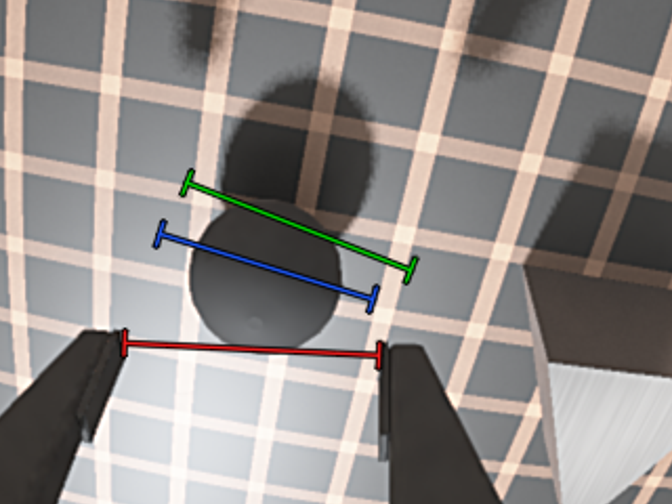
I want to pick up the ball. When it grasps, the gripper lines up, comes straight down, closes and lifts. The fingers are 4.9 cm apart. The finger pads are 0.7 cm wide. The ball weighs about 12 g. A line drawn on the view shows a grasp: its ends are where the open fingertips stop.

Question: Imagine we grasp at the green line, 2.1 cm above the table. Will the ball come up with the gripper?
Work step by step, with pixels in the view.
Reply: Open fingertips: (186, 182) and (410, 270)
Way in: clear.
The fingers overlap it by 0.6 cm from their tips.
They only catch its edge, so the first finger pushes it aside.
Answer: No
